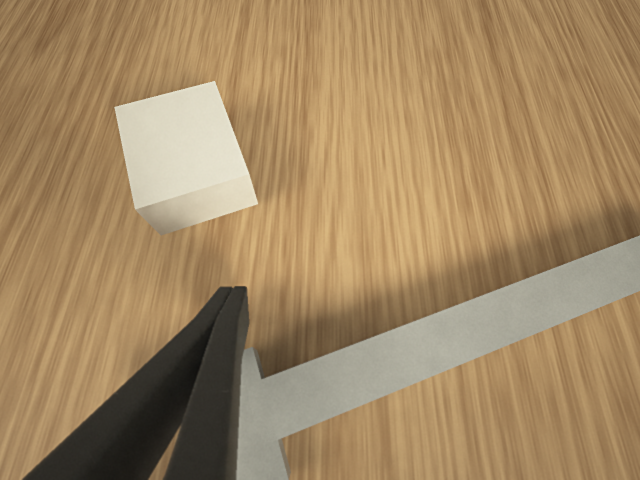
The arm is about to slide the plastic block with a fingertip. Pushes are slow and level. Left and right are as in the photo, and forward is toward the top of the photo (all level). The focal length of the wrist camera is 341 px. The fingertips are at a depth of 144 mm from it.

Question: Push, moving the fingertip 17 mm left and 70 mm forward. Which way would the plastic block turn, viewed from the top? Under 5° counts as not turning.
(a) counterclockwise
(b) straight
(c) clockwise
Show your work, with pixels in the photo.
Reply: The push goes from (234, 305) to (215, 168).
In the photo, it goes mostly up.
The center of mass is at (188, 156). Projected to the push's height, it's at (190, 161).
The push's line passes right of the center of mass.
Pushing up, right of the center of mass, turns it counterclockwise.
Answer: a
